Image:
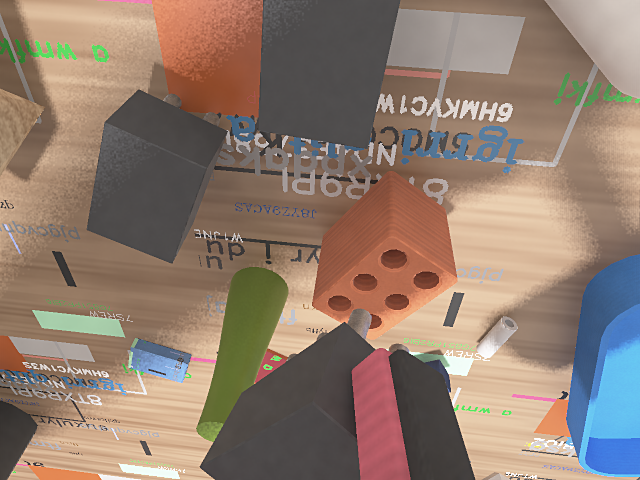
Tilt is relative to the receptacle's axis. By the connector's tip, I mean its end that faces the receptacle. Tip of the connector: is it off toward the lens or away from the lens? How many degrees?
Away from the lens, 9°

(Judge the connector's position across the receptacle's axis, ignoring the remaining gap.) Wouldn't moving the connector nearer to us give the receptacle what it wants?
No

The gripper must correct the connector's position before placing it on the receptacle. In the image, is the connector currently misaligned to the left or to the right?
To the left

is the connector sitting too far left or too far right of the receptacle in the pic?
too far left

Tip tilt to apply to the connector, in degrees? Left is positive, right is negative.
+11°

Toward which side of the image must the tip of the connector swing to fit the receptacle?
Left

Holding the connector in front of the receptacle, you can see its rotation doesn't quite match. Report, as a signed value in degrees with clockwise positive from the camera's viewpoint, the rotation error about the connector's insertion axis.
+3 degrees

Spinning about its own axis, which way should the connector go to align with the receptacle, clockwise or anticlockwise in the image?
It should go anticlockwise.
